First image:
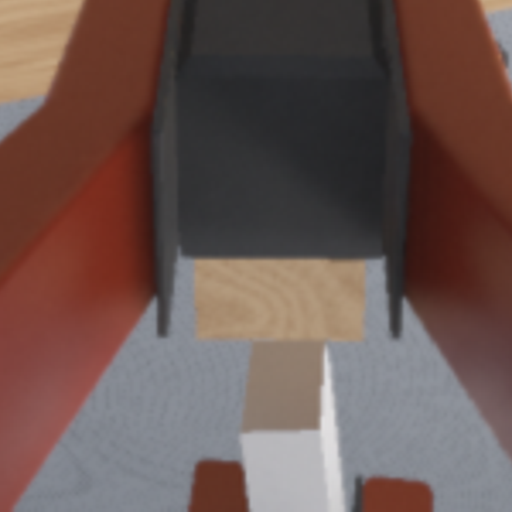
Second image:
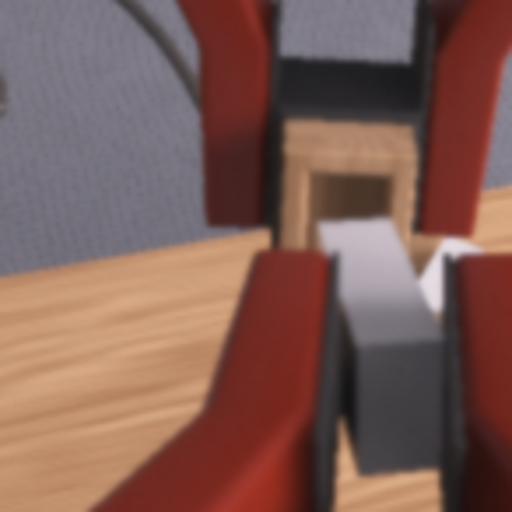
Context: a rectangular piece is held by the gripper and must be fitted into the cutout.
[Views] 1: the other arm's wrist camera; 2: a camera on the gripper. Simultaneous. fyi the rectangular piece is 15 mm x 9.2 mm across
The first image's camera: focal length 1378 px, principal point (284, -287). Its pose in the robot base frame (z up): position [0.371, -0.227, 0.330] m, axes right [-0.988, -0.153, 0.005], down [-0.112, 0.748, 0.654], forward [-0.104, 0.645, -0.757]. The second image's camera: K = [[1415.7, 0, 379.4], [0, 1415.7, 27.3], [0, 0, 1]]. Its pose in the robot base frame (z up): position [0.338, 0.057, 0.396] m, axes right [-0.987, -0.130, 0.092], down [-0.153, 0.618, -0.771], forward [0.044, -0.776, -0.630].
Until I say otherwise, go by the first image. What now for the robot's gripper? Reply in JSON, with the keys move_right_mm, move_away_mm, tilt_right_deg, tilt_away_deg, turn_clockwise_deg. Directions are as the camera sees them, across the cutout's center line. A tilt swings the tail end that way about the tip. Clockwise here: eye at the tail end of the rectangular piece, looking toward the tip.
{"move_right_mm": -0.7, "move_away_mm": 1.7, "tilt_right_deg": -6, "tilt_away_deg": 5, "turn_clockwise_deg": 3}
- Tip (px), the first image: (284, 383)
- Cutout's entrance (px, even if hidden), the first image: (280, 264)
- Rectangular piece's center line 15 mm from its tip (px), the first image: (297, 488)
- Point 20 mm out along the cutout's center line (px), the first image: (279, 398)
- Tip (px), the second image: (354, 276)
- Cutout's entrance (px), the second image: (345, 232)
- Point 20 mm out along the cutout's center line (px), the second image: (348, 304)
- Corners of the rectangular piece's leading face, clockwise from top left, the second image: (317, 223), (390, 219), (389, 328), (318, 333)
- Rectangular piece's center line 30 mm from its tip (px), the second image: (393, 387)
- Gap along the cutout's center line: 1.6 cm
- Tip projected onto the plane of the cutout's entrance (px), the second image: (350, 221)
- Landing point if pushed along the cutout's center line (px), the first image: (285, 275)
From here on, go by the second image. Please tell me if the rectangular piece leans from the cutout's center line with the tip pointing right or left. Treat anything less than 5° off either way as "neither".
Left
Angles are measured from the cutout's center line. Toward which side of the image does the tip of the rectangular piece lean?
Left
